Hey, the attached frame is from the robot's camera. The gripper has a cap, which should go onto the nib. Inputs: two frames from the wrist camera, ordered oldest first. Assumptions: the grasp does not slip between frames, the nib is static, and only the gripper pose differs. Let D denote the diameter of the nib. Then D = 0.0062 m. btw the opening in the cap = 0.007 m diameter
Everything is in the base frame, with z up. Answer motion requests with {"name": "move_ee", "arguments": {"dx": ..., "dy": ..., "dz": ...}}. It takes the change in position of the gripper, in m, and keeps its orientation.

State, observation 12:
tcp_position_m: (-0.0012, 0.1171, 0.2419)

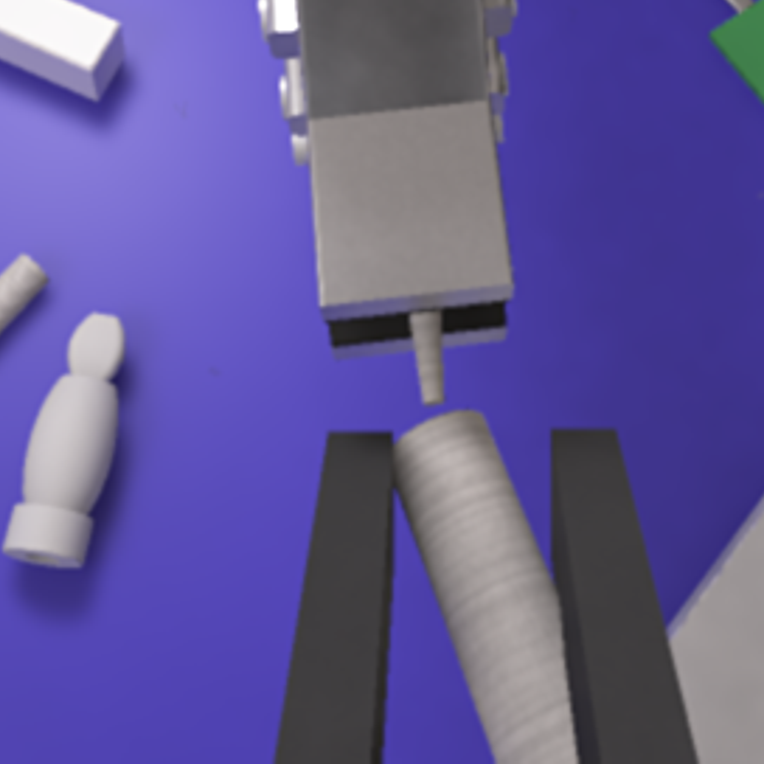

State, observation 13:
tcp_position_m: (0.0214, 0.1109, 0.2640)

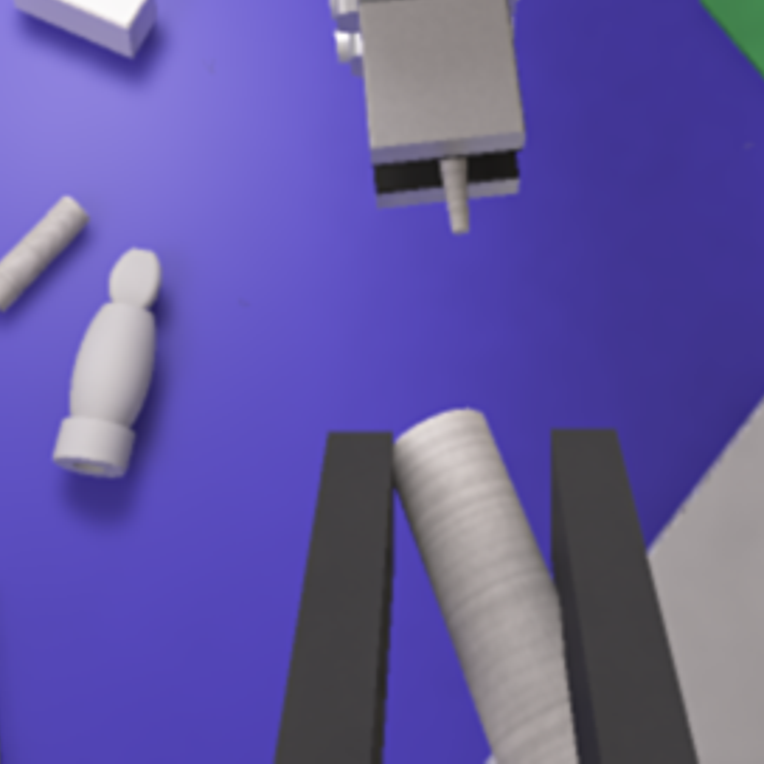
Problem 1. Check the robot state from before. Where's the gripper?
(0.0214, 0.1109, 0.2640)
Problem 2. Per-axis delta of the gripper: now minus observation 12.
(0.0226, -0.0062, 0.0221)
